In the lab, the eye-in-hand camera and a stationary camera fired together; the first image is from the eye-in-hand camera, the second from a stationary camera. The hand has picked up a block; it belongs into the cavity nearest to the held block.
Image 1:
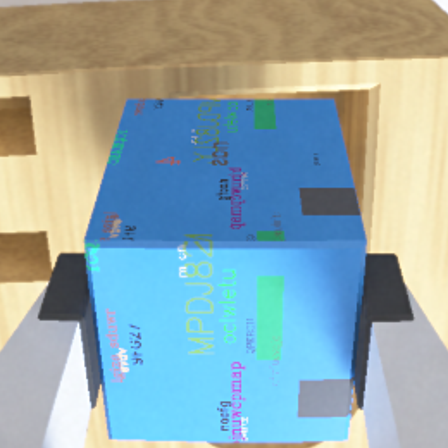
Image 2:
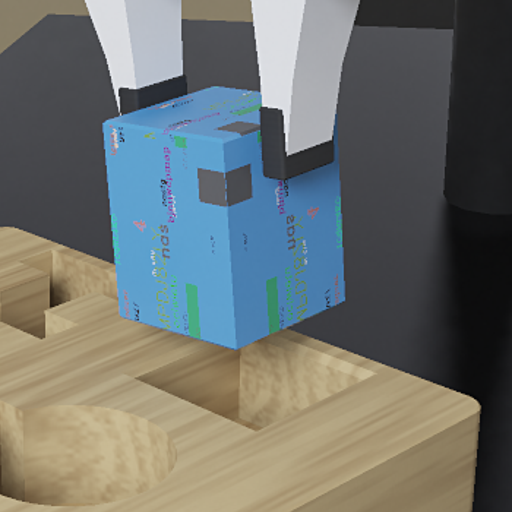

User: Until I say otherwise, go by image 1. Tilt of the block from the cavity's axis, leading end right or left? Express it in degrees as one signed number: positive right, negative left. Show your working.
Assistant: Leading end at [231, 188]
50 mm back along its center line: [226, 342]
If it were straight, that would be at [256, 337]
The difference has a component of 30.5 px left
At about 6.41 px/mm, that's 30.5 / 6.41 = 4.8 mm
Its back end leans asin(4.8 / 50) = 6° that way, so its leading end points right
Answer: 6
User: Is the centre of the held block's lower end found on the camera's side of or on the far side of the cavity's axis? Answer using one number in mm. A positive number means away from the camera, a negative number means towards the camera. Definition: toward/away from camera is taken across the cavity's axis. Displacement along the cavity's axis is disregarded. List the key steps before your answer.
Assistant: Image 1: leading end at [231, 188], cavity at [275, 182]
Image 2: leading end at [231, 311], cavity at [247, 372]
Let g be the gap along the axis, d the offset away from image 1's camera, and s the offset to the right in image 1
s ≈ -9.6 mm
In image 1 it looks -1.3 mm out along the axis: 0.48 g + 0.88 d + 0.05 s = -1.3
In image 2 it looks 15.6 mm out along the axis: 0.9 g - 0.37 d - 0.21 s = 15.6
Solving: g = 12.0 mm, d = -7.5 mm
Answer: -7.5
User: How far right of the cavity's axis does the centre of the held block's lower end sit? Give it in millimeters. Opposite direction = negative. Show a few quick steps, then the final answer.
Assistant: Leading end at [231, 188], cavity at [275, 182]
Gap along the axis ≈ 12.0 mm
Pushed straight in, it lands at [226, 162]
Its miss has a component of 43.5 px left
Scale that way ≈ 4.55 px/mm
Offset = 43.5 / 4.55 = 9.6 mm
Answer: -9.6
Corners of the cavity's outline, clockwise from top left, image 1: [178, 100], [371, 92], [361, 255], [186, 265]
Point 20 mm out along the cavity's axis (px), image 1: [288, 228]
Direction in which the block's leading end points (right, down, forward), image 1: [0.00, -0.43, 0.90]
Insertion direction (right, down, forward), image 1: [-0.09, -0.41, 0.91]
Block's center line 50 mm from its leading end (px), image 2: [218, 122]
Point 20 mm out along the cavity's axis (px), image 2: [249, 300]
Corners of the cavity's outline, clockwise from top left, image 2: [131, 372], [240, 326], [365, 373], [255, 425]
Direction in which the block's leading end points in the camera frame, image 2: [0.11, 0.94, 0.31]
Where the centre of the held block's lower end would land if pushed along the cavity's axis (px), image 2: [230, 353]
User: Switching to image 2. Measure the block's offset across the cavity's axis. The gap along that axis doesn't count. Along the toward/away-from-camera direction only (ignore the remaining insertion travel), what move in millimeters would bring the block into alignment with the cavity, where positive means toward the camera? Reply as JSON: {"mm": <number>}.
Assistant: {"mm": 11.3}
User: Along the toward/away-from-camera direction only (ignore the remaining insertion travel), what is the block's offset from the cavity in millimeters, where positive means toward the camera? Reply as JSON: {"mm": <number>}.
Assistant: {"mm": -11.3}
